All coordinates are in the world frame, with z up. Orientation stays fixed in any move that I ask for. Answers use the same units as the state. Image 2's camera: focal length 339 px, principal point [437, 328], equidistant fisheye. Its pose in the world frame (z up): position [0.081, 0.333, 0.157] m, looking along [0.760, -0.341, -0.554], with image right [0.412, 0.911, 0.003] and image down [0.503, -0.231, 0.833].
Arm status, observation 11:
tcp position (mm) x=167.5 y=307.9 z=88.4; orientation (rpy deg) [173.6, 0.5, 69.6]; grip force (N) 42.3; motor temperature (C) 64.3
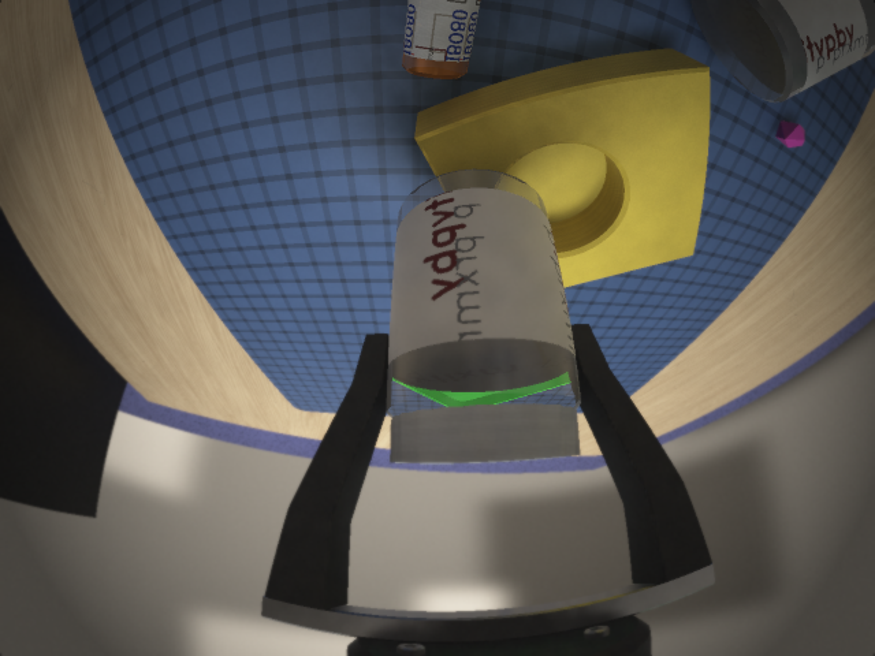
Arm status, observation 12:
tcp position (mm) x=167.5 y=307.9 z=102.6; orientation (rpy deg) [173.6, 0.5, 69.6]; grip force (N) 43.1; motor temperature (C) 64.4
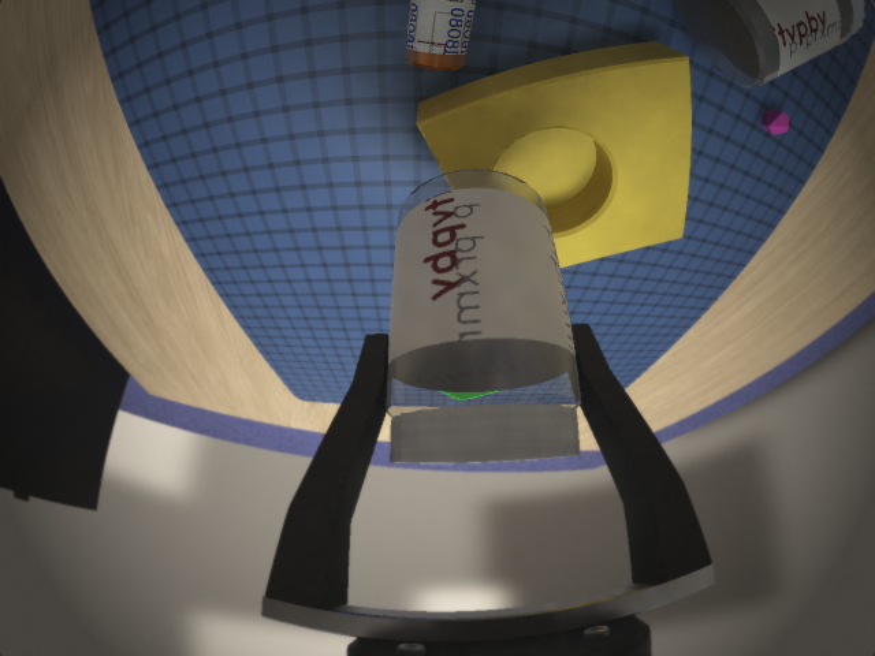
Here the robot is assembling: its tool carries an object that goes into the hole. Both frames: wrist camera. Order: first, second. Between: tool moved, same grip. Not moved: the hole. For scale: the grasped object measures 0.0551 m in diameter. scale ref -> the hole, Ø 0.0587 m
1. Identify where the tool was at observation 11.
x=167.5 y=307.9 z=88.4
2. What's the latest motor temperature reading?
64.4 C
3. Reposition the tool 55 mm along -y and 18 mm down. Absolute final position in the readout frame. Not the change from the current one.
x=167.5 y=252.9 z=84.6
